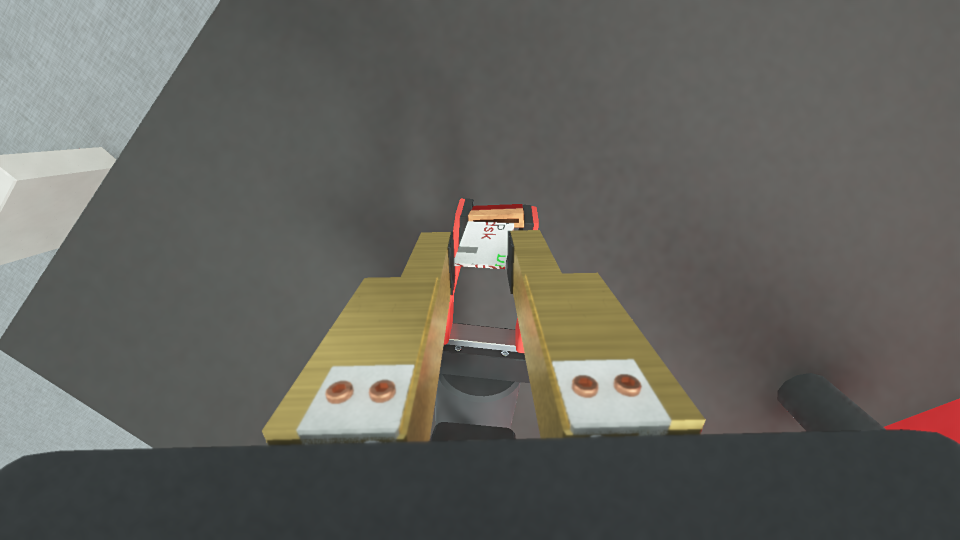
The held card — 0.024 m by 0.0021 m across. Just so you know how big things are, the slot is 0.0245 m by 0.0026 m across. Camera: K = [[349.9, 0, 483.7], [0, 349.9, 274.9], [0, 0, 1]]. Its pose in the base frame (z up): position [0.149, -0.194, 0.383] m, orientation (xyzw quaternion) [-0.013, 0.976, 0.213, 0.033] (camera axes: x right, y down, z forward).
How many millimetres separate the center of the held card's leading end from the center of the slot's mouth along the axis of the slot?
Unclear when looking along the axis: probably 0 to 15 mm. A look from the side would settle it.
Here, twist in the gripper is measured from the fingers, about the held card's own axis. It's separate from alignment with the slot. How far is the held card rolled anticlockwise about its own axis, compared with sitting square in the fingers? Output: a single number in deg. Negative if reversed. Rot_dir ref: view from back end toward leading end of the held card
+4
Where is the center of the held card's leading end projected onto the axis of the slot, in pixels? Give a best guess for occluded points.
[495, 224]
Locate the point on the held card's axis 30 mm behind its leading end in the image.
[479, 263]
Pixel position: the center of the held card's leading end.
[491, 223]
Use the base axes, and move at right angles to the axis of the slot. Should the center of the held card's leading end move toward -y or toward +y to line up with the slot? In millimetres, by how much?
0.0 mm
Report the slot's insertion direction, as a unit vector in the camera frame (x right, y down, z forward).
[0.08, -0.37, 0.93]
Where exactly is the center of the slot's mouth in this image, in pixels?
[495, 221]
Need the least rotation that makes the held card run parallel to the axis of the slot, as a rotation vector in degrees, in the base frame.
[24, -7, 0]
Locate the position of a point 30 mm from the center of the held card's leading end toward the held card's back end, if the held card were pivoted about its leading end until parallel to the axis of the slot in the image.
[487, 239]
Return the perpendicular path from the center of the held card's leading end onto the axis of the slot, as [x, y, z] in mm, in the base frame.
[-2.3, 0.0, 0.0]
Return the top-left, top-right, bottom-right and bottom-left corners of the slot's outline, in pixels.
[472, 220], [519, 218], [519, 223], [473, 224]
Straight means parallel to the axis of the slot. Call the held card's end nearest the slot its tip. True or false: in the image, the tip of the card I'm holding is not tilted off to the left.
True
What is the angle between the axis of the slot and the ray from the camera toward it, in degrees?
13°
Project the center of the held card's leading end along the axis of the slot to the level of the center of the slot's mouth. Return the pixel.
[491, 221]
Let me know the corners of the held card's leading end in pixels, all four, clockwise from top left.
[468, 221], [514, 223], [514, 226], [468, 224]
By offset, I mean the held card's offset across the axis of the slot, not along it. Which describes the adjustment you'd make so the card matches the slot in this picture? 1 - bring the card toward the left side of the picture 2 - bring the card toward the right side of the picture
2
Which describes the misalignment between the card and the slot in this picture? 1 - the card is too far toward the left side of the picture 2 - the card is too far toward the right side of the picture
1
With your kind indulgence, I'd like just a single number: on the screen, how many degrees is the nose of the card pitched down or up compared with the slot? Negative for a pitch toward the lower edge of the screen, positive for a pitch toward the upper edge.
+23°
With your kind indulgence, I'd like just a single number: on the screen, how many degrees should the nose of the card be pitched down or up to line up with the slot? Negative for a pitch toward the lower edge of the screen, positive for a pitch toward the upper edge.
-23°
